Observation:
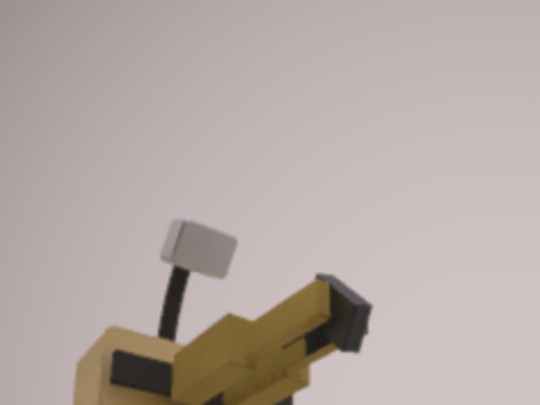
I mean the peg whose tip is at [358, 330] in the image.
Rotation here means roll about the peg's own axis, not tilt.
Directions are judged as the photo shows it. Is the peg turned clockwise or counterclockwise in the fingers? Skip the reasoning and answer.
counterclockwise
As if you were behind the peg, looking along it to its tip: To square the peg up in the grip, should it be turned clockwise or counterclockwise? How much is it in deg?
counterclockwise, 16°
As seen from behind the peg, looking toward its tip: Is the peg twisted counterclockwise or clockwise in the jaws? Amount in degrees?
clockwise, 16°
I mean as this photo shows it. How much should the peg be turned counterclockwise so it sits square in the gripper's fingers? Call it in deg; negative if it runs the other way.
-16
